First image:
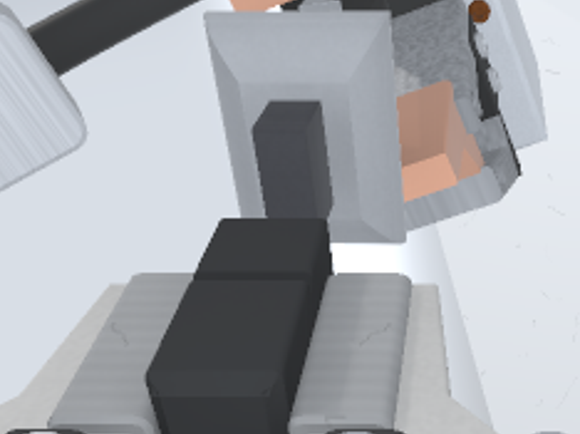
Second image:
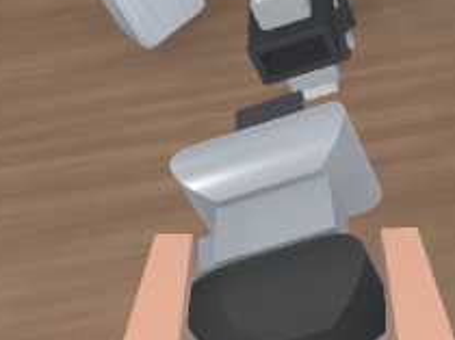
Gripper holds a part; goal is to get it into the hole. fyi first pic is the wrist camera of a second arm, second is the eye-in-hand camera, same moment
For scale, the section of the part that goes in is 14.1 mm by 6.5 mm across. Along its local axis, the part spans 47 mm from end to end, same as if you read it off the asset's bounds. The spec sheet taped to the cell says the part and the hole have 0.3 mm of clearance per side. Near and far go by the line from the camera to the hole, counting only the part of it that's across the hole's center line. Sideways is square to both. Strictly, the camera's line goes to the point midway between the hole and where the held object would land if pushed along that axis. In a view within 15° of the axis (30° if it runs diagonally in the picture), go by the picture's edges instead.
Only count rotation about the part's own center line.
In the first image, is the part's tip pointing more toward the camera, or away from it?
Toward
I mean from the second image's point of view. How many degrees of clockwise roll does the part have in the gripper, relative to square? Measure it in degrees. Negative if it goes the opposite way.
-19
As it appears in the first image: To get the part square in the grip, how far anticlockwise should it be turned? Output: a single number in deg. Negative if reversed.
19
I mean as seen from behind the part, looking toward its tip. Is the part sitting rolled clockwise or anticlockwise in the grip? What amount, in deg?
19° anticlockwise
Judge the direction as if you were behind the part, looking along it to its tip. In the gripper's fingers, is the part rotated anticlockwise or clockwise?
Anticlockwise
